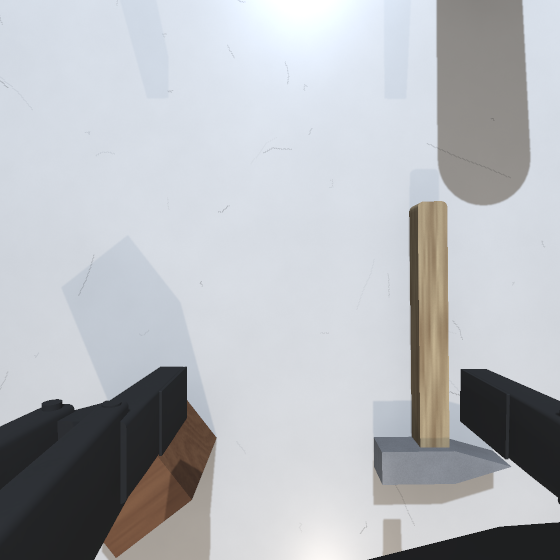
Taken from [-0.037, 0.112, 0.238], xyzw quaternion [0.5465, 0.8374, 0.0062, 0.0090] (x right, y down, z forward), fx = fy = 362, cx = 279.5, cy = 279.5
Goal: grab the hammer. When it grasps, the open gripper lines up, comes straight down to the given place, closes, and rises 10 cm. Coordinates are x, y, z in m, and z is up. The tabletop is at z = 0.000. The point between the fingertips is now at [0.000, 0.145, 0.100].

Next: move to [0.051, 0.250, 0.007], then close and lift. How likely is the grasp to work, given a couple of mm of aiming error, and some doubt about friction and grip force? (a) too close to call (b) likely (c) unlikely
c

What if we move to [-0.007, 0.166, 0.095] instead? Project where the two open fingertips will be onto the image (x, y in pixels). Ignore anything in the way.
[244, 394] and [508, 396]

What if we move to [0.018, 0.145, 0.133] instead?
[132, 485] and [489, 489]

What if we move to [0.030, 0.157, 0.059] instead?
[205, 429] and [416, 431]

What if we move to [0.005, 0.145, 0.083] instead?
[191, 390] and [436, 392]

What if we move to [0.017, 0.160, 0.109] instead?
[199, 459] and [490, 462]

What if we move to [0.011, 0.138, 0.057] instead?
[188, 379] and [396, 381]

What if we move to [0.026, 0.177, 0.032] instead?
[251, 417] and [435, 418]

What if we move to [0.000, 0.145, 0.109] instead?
[179, 401] and [473, 404]
